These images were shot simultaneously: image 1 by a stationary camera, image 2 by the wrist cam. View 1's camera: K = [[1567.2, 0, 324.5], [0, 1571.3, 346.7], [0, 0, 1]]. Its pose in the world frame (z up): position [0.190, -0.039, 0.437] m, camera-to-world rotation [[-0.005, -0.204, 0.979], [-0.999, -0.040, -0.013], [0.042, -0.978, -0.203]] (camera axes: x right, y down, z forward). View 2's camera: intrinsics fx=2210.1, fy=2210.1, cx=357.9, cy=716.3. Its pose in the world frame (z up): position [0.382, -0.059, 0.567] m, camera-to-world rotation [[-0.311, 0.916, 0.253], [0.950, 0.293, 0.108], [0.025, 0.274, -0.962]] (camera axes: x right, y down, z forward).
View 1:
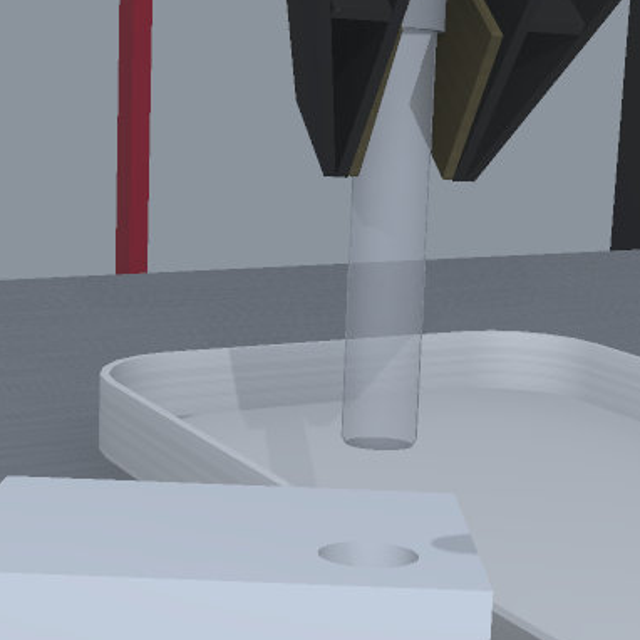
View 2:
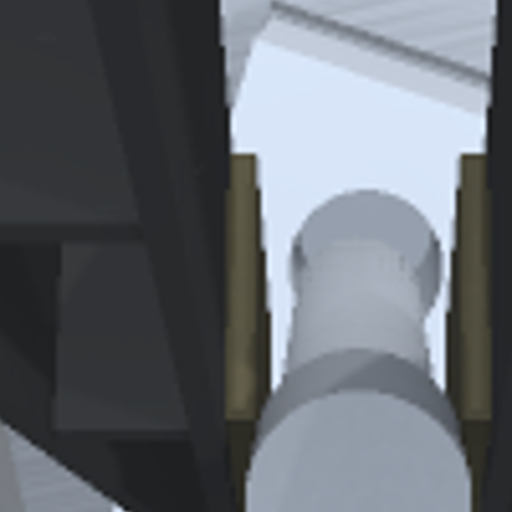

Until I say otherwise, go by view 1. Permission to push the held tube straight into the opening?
Yes. It's lined up and straight, so guide it straight in.
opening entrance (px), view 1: [368, 554]
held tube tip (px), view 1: [378, 443]
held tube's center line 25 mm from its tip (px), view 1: [387, 259]
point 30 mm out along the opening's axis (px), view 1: [378, 336]
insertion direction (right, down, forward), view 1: [-0.04, 0.99, 0.13]
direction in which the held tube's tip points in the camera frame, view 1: [-0.04, 0.99, 0.13]
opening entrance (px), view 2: [366, 268]
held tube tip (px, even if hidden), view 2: [357, 297]
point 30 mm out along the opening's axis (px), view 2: [368, 327]
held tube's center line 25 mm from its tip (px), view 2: [357, 355]
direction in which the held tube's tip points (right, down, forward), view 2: [0.00, -0.34, 0.94]
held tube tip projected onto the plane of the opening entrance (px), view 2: [357, 269]
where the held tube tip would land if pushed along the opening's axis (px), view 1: [373, 553]
